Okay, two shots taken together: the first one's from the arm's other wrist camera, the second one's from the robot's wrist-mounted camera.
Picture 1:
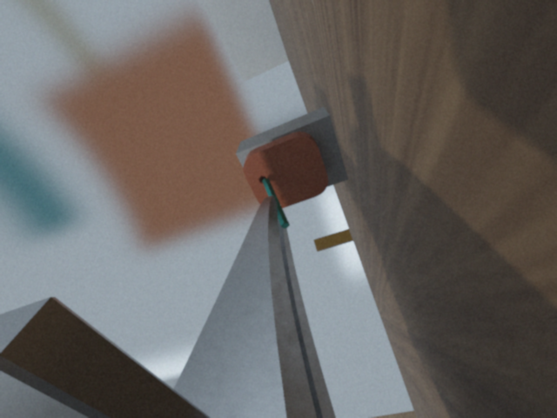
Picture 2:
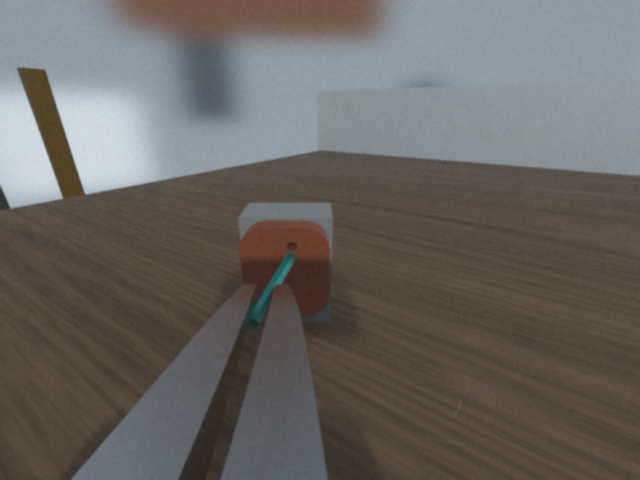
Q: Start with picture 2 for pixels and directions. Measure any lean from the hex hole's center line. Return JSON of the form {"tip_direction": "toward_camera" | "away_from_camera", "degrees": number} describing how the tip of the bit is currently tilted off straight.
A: {"tip_direction": "toward_camera", "degrees": 14.6}

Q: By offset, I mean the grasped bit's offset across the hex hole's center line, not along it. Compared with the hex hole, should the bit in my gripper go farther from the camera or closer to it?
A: It should go closer to the camera.

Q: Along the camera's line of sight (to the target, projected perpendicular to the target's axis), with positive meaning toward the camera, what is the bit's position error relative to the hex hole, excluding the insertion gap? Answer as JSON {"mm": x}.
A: {"mm": -2}

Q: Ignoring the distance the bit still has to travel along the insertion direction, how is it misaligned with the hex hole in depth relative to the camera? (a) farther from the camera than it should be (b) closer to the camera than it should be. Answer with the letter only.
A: a

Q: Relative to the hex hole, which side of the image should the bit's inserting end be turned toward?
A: Left
